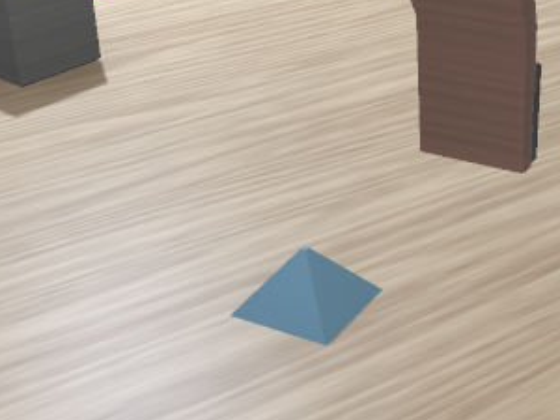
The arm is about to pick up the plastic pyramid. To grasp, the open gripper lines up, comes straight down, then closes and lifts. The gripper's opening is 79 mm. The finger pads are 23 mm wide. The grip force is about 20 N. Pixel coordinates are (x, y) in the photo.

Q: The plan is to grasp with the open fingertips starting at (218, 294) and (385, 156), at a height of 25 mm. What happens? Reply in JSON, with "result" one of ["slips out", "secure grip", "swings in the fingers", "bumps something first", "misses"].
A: {"result": "misses"}
